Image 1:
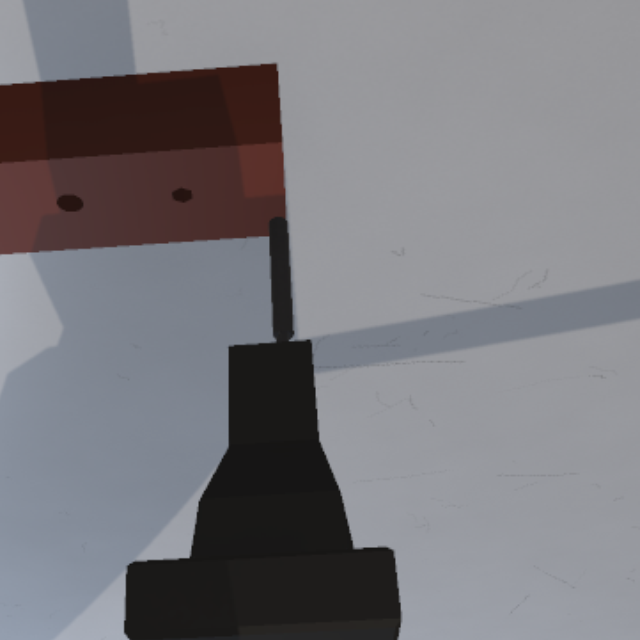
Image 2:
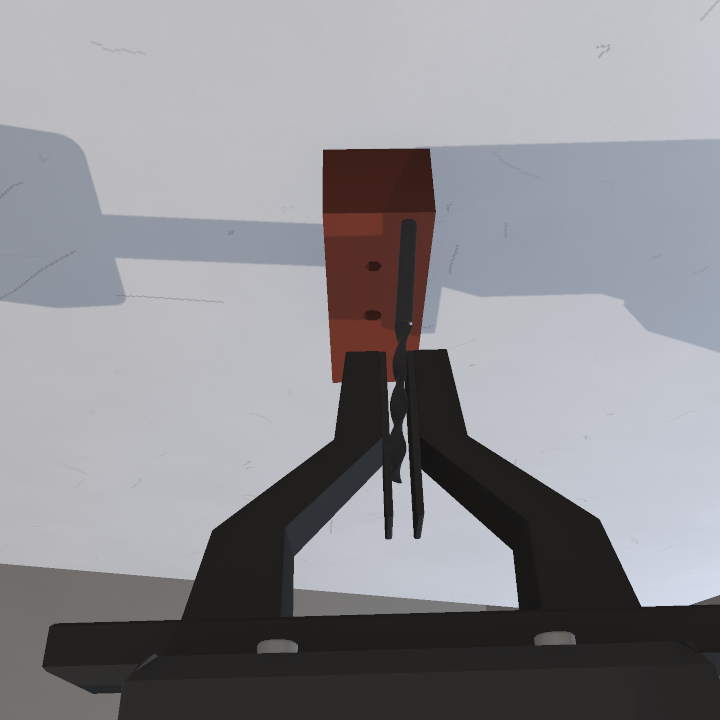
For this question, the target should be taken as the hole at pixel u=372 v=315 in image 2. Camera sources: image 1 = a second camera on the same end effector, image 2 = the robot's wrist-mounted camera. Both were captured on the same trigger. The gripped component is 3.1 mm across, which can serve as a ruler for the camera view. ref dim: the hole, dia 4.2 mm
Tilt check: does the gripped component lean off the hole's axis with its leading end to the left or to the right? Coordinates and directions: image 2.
right
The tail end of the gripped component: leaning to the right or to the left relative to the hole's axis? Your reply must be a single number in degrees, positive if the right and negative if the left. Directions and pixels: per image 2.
-5.4
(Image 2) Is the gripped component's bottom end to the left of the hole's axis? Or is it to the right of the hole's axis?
right
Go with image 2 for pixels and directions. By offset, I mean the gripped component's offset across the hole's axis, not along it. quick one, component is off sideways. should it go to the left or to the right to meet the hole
to the left
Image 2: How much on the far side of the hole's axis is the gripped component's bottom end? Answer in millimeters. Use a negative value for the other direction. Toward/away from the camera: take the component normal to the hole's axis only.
-32.4
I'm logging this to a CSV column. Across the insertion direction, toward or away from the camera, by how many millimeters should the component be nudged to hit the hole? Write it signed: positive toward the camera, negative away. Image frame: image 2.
-32.4
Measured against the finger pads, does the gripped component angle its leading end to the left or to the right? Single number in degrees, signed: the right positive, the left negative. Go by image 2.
5.4
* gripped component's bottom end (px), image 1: [278, 222]
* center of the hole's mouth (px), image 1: [70, 203]
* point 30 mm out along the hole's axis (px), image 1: [55, 364]
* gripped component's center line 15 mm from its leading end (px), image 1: [281, 292]
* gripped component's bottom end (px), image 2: [409, 222]
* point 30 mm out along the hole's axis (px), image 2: [376, 434]
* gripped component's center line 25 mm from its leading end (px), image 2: [403, 332]
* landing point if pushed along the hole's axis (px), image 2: [408, 217]
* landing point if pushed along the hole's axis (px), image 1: [277, 215]
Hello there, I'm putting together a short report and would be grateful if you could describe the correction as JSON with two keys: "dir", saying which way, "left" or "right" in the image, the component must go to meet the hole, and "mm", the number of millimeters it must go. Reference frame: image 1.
{"dir": "left", "mm": 33.5}
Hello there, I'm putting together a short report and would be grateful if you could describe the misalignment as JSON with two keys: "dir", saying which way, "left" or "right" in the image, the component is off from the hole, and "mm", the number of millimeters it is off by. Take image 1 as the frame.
{"dir": "right", "mm": 33.5}
